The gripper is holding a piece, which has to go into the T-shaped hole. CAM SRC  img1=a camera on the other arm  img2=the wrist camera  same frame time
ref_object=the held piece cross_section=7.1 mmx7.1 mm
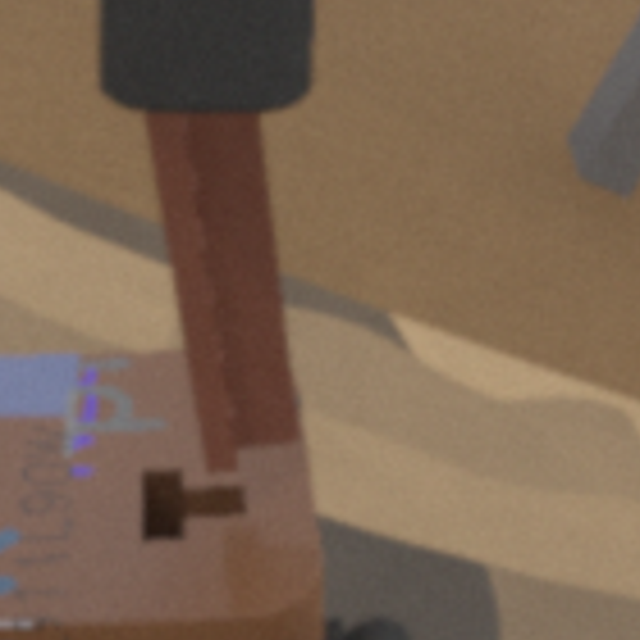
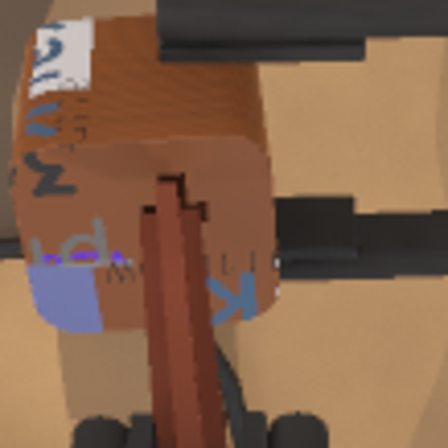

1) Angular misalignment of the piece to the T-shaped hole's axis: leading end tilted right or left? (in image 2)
Left

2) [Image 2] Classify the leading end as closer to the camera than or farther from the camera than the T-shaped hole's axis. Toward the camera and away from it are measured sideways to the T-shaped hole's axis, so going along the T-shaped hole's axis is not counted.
Closer

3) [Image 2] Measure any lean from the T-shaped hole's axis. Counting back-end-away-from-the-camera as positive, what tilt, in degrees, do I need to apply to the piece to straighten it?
-5 degrees

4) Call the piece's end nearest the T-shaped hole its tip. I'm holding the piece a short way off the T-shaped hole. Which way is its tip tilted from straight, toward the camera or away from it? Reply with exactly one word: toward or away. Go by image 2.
toward

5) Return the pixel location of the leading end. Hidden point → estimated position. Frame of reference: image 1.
(252, 436)

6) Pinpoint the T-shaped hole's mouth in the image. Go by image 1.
(193, 502)

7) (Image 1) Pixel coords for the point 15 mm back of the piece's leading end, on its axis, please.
(229, 286)

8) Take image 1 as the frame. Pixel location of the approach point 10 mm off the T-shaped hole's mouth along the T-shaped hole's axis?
(187, 409)

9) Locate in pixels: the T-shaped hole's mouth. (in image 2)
(173, 199)

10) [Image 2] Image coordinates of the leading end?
(168, 204)

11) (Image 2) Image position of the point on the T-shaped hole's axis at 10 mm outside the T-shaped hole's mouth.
(175, 253)

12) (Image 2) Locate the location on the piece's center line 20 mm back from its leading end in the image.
(179, 333)

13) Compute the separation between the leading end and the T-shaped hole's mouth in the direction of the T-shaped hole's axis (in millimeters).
7

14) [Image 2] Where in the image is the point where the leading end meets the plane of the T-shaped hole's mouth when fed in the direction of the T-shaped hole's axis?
(166, 170)

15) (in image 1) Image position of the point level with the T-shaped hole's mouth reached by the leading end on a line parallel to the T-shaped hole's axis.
(254, 496)
